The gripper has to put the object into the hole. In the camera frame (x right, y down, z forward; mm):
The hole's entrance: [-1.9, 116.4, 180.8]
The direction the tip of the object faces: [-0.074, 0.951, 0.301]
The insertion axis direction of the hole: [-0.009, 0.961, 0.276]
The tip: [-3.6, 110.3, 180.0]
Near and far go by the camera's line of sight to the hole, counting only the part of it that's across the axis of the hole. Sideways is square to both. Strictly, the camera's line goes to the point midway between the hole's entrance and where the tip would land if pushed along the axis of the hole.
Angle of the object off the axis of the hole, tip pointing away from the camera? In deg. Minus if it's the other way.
2
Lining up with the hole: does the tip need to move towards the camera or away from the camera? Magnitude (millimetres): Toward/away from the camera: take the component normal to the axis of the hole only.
Towards, 1.0 mm
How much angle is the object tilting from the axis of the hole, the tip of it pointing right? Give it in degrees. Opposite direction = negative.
-4
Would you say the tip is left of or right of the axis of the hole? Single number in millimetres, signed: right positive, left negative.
-1.8
